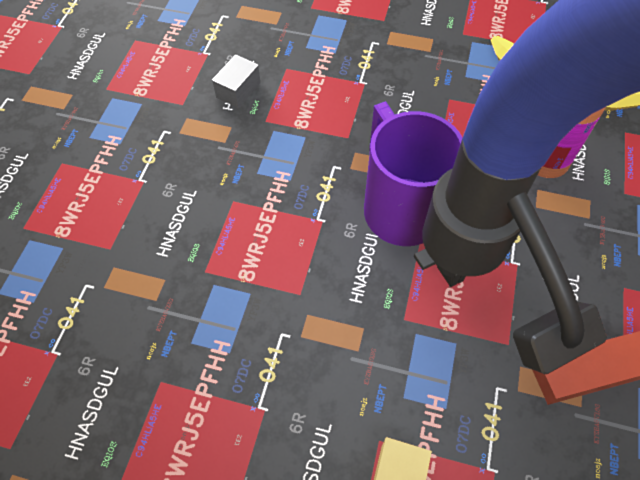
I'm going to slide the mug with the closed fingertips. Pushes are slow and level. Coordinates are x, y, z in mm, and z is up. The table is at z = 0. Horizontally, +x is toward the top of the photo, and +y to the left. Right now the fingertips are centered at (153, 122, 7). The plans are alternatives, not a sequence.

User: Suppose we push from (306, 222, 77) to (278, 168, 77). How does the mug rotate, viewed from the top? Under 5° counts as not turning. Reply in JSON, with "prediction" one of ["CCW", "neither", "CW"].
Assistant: {"prediction": "CW"}

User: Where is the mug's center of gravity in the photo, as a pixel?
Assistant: (406, 180)

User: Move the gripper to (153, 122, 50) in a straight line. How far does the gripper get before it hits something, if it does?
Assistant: All the way
